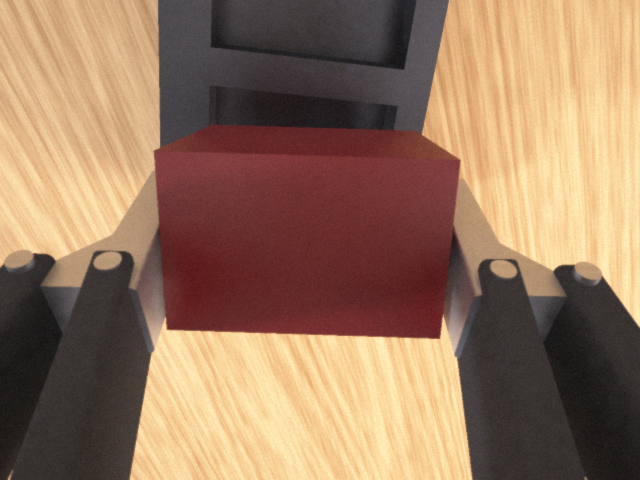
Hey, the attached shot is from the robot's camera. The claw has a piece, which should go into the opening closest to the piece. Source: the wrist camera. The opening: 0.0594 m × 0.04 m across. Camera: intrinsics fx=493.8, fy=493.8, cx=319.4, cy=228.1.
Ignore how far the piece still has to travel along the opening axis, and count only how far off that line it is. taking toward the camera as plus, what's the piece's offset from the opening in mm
-3.5 mm
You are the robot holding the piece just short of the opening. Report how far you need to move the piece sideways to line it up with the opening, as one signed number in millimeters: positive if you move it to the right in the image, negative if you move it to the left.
-2.9 mm
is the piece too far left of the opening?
no
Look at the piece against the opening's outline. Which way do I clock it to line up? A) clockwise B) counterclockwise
A
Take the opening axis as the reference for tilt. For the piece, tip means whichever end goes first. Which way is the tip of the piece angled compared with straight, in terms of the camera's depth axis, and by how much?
Away from the camera, 7°
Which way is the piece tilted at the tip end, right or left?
Right
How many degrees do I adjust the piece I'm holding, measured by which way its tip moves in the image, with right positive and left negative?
-4°
